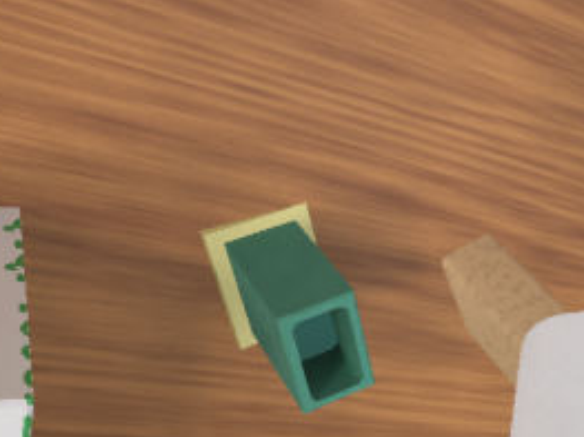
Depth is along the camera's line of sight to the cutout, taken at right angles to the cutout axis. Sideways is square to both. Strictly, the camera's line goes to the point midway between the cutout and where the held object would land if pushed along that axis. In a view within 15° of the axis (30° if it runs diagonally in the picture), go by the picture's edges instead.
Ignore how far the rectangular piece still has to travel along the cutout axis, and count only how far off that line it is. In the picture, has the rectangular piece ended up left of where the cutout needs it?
No
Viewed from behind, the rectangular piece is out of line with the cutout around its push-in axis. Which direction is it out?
Counterclockwise
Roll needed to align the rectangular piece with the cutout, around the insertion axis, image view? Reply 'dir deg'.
cw 11
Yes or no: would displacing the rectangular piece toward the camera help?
No
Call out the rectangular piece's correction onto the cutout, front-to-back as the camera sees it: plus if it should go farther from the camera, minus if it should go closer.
+9 mm
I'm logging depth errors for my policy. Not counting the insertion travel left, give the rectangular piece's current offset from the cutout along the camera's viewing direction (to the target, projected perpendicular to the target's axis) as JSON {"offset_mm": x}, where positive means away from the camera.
{"offset_mm": -9}
